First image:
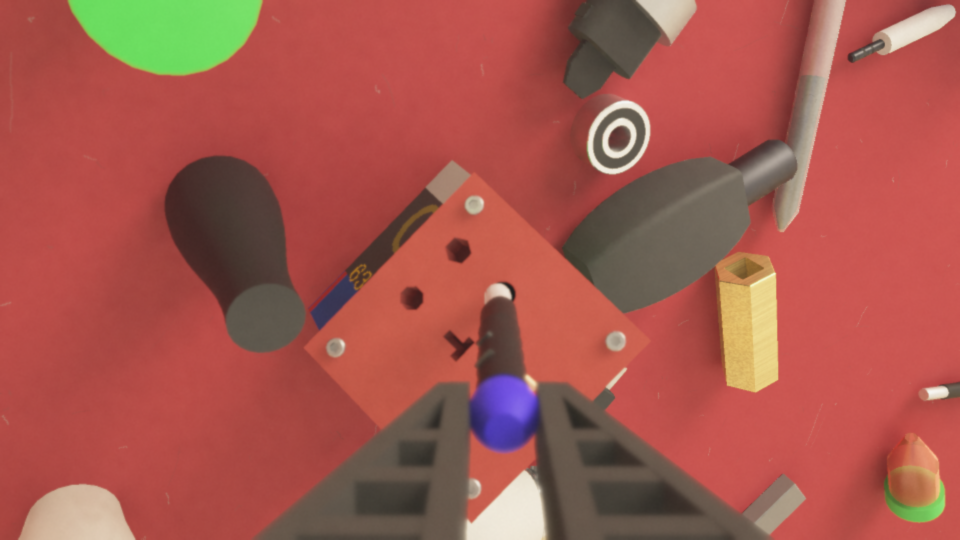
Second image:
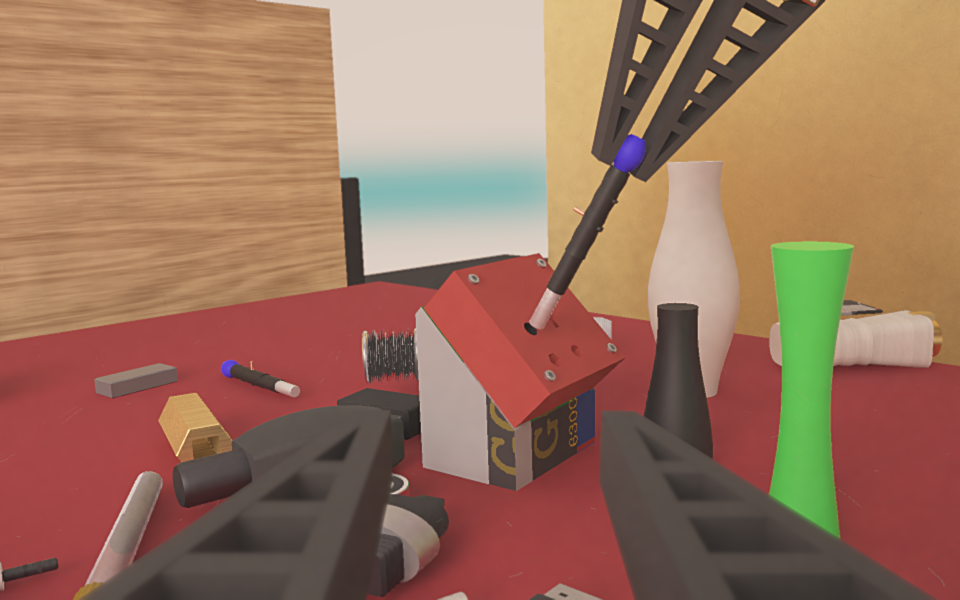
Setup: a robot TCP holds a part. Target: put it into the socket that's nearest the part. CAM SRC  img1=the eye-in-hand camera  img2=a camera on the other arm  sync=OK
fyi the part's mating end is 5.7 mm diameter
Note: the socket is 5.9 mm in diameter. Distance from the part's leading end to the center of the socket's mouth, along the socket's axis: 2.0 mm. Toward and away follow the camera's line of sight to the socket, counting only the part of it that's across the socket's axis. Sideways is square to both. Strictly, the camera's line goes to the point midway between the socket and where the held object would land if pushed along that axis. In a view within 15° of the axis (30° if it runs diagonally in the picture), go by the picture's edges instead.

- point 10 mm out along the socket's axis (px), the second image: [547, 311]
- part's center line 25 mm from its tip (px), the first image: [499, 327]
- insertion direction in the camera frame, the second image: [-0.55, 0.64, 0.54]
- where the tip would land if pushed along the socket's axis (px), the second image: [532, 329]
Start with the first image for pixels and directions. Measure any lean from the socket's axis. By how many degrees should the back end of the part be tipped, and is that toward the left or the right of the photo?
6°, toward the left.
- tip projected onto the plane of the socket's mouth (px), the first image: [498, 296]
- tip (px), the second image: [536, 325]
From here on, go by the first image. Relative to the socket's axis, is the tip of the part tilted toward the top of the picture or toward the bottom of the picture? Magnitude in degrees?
18 degrees up
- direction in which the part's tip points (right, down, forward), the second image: [-0.43, 0.85, 0.32]
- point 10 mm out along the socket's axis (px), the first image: [498, 290]
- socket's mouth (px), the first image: [503, 294]
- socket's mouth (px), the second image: [530, 328]
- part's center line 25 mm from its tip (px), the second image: [569, 264]
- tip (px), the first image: [497, 296]
